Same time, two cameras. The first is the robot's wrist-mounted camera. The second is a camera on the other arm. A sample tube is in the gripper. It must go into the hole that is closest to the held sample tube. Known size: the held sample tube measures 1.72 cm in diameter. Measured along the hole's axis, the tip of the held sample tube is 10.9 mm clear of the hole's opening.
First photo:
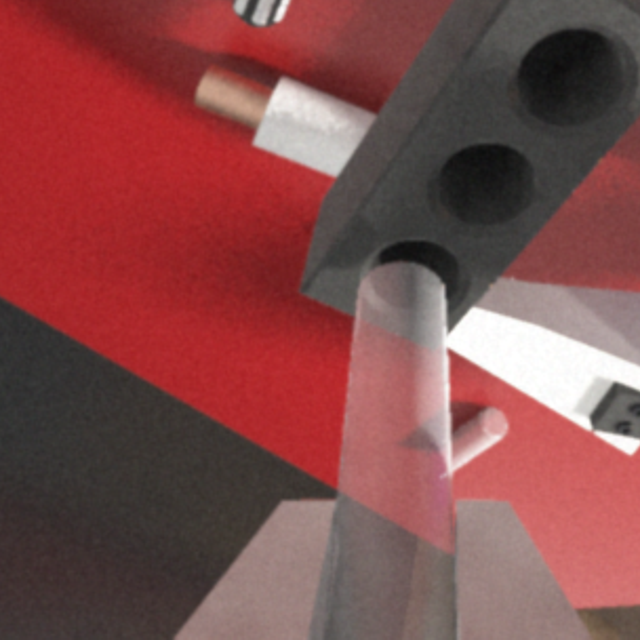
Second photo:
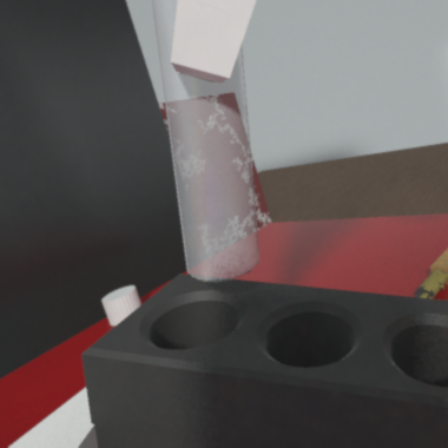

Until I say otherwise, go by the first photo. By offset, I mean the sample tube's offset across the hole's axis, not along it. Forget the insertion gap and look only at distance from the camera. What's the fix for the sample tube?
Move it away from the camera.
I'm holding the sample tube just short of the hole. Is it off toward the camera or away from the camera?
It's off toward the camera.
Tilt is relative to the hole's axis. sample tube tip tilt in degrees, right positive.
-1.6
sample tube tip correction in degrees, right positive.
1.6
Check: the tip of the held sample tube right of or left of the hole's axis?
Left
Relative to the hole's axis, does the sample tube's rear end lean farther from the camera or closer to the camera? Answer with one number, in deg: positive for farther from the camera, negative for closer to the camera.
+2.5
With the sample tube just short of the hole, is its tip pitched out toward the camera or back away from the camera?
Out toward the camera
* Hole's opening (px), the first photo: (415, 281)
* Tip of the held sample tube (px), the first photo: (401, 290)
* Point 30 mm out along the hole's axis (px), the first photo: (409, 394)
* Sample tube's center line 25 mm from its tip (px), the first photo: (398, 397)
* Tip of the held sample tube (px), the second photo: (224, 265)
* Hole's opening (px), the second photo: (195, 316)
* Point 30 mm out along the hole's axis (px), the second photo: (186, 196)
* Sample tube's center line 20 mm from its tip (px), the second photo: (216, 188)
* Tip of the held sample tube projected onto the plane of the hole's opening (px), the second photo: (226, 305)
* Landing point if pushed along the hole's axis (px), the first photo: (404, 255)
